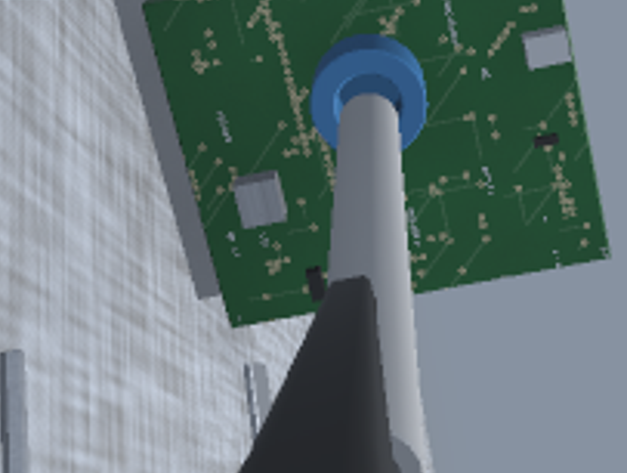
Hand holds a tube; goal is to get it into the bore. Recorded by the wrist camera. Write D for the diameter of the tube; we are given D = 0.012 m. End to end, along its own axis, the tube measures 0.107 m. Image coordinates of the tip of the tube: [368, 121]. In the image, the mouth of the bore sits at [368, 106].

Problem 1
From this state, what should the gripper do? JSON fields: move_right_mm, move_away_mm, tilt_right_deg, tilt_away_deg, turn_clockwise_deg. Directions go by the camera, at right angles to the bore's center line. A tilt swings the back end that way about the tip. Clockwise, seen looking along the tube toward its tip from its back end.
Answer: {"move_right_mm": 0.0, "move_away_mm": 0.0, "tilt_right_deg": 0, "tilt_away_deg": 0, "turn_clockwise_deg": 0}
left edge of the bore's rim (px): [335, 105]
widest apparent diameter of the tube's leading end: 59 px
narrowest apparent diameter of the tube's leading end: 55 px
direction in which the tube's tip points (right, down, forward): [0.04, -0.23, 0.97]
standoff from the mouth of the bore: 9.4 mm
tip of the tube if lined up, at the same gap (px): [368, 121]
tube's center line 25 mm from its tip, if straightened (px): [368, 170]
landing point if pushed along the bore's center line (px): [368, 106]
